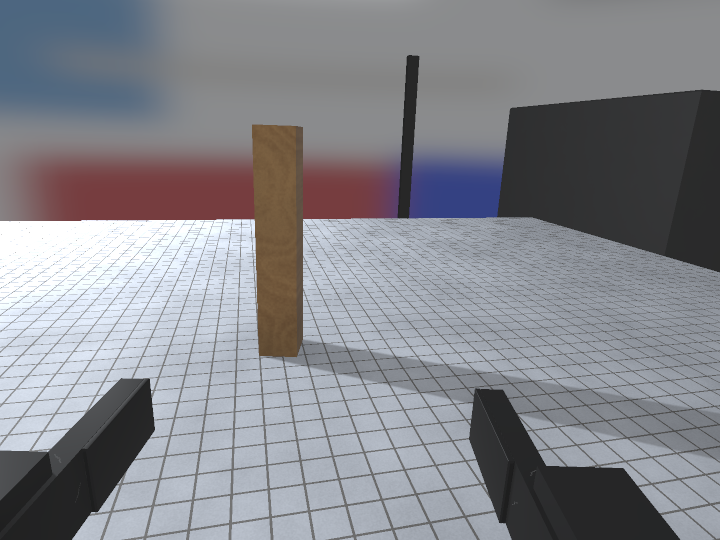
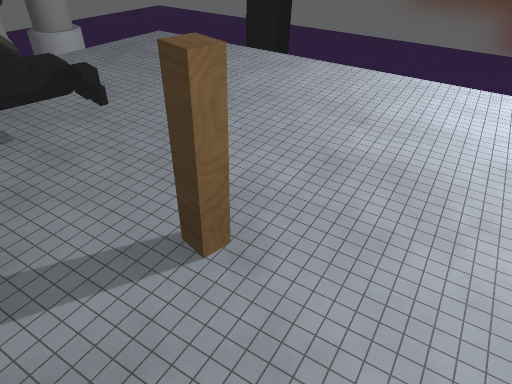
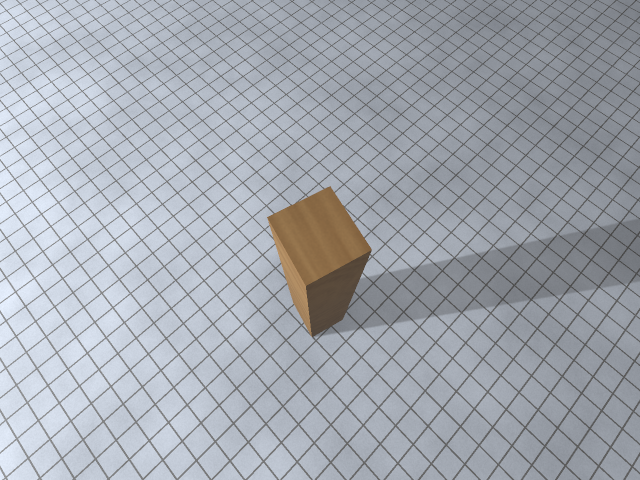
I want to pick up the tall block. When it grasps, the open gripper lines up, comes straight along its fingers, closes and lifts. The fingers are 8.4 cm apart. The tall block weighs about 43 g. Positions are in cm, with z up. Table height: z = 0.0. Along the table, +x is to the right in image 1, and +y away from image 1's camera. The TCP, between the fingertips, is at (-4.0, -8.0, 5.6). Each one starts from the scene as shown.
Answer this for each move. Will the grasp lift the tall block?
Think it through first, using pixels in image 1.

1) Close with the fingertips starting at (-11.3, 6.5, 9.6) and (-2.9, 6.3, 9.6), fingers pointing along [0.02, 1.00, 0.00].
Open fingertips: (205, 187) and (360, 193)
Their height above the table: 9.6 cm
Way in: clear.
The fingers overlap it by 0.7 cm from their tips.
Width at the pads: 2.2 cm
Once gripped, the pads press on it head-on.
Weight: about 43 g
Center of mass: (280, 244)
The pads can hold that.
Answer: Yes

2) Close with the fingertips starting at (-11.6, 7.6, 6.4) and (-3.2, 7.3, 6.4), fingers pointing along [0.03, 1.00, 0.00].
Open fingertips: (209, 241) and (352, 246)
Their height above the table: 6.4 cm
Way in: clear.
The fingers overlap it by 1.7 cm from their tips.
Width at the pads: 2.2 cm
Once gripped, the pads press on it head-on.
Weight: about 43 g
Center of mass: (280, 244)
The pads can hold that.
Answer: Yes

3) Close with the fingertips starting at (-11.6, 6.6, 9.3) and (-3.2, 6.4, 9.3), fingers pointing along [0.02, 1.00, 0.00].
Open fingertips: (199, 191) and (353, 197)
Their height above the table: 9.3 cm
Way in: clear.
The fingers overlap it by 0.7 cm from their tips.
Width at the pads: 2.2 cm
Once gripped, the pads press on it head-on.
Weight: about 43 g
Center of mass: (280, 244)
The pads can hold that.
Answer: Yes

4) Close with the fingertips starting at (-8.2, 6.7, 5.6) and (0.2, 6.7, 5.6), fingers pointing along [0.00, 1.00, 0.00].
Open fingertips: (264, 260) and (410, 264)
Their height above the table: 5.6 cm
Way in: a finger hits the tall block at (260, 251).
Answer: No

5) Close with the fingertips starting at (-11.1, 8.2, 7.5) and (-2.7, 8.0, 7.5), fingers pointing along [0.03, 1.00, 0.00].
Open fingertips: (219, 219) and (361, 225)
Their height above the table: 7.5 cm
Way in: clear.
The fingers overlap it by 2.4 cm from their tips.
Width at the pads: 2.2 cm
Once gripped, the pads press on it head-on.
Weight: about 43 g
Center of mass: (280, 244)
The pads can hold that.
Answer: Yes
